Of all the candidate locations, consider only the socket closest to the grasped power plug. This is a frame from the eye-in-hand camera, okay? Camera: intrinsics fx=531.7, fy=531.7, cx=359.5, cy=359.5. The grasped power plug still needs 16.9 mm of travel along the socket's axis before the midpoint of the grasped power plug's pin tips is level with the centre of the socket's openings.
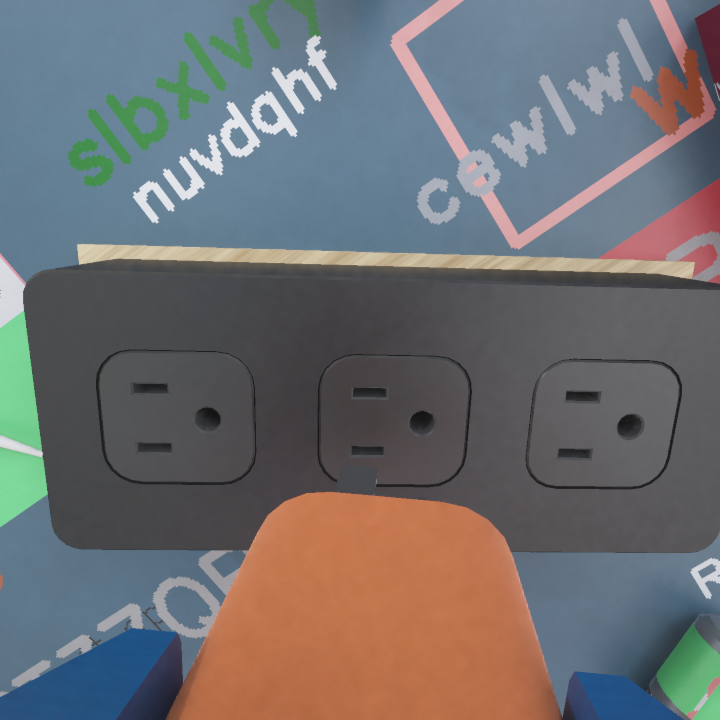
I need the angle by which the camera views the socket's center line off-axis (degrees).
22°

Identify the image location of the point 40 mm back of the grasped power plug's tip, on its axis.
(370, 697)

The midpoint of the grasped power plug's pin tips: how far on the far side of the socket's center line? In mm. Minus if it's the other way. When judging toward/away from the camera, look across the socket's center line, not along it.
8

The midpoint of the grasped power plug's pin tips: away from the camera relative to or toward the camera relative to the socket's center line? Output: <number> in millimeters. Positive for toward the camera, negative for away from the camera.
-8

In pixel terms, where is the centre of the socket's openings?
(393, 423)

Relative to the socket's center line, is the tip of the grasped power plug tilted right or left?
Right

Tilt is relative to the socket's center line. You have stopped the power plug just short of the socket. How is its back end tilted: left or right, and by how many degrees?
Left, 7°

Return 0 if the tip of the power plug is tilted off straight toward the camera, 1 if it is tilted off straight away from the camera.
1

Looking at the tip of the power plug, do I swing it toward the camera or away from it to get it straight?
Toward

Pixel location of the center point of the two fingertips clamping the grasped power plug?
(367, 719)

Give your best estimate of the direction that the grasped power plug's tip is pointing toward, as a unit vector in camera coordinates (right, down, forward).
[0.09, -0.25, 0.96]

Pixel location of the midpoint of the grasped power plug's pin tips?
(386, 504)

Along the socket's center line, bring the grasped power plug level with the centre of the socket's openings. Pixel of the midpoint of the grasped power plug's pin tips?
(379, 463)
